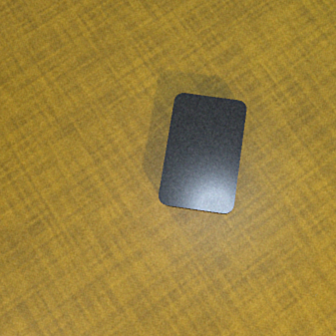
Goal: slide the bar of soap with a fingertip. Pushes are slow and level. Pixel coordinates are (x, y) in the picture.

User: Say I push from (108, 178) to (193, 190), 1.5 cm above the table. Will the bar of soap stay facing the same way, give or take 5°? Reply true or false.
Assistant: false
